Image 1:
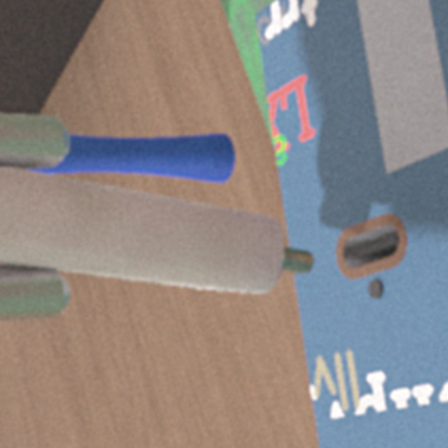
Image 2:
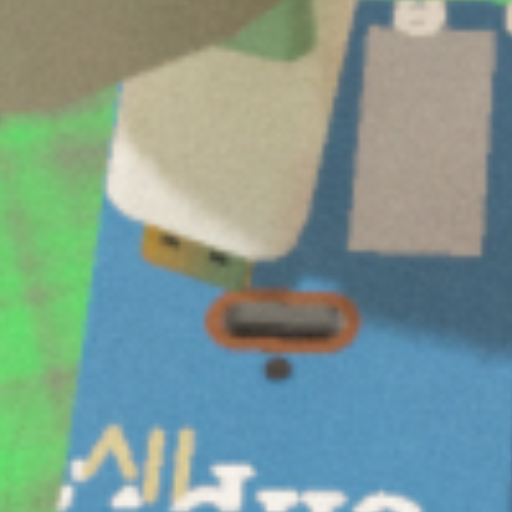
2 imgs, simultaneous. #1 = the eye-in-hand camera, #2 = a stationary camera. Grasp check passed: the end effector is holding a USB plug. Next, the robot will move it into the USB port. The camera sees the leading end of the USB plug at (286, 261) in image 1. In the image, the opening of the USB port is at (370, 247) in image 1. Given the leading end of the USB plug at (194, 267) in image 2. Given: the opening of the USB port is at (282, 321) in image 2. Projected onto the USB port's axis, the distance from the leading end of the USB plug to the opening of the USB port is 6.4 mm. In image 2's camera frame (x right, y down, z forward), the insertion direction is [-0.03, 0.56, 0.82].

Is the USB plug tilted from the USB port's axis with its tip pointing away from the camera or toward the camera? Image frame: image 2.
Toward
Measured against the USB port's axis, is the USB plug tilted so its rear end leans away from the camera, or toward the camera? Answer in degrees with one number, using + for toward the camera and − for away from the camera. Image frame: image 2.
-3
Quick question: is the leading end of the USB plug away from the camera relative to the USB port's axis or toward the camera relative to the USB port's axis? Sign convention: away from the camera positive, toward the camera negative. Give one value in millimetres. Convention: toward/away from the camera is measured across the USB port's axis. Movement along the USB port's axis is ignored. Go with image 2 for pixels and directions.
+1
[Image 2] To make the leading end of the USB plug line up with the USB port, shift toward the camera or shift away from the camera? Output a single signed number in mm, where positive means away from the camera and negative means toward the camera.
-1
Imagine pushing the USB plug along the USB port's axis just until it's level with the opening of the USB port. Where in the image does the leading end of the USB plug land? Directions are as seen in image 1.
(335, 260)
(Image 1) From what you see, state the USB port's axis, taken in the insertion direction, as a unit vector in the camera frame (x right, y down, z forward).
[0.88, 0.00, 0.47]
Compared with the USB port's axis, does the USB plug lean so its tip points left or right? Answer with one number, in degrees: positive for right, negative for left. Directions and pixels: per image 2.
-12
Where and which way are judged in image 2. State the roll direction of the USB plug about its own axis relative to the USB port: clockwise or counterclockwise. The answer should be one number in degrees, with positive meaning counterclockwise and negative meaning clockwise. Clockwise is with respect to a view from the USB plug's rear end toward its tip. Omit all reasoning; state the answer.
-14
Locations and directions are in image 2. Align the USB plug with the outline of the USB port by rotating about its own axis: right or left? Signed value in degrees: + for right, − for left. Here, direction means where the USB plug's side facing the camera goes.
+14
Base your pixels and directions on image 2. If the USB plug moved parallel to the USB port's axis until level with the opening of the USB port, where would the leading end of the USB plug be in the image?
(201, 320)
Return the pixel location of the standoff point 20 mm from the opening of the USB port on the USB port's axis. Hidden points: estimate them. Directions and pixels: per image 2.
(266, 151)
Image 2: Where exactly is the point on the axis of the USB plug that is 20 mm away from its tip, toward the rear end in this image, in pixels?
(231, 76)
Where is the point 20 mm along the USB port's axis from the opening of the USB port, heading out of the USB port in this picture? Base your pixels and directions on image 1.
(205, 249)
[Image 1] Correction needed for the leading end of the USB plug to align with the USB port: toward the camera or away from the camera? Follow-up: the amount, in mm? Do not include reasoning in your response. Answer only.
Toward, 6 mm
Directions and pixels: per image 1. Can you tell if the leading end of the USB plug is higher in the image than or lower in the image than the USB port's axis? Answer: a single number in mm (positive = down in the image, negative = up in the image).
+1
